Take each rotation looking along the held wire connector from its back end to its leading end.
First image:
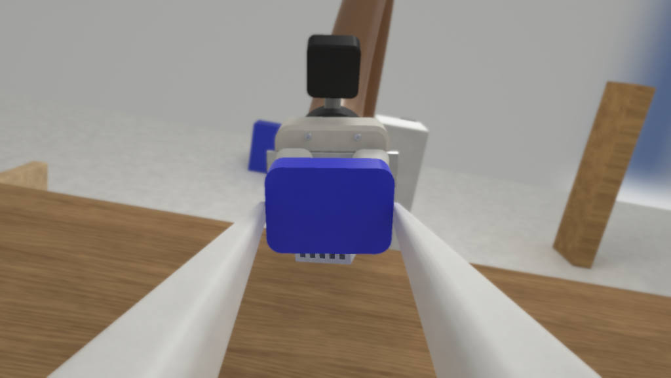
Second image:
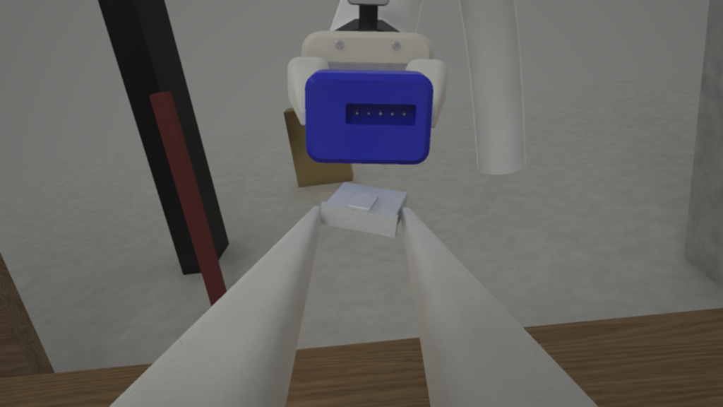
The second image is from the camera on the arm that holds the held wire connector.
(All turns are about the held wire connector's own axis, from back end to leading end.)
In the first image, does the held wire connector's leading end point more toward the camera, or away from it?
toward
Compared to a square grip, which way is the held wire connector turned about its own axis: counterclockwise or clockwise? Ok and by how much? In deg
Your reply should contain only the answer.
clockwise, 3.6 degrees
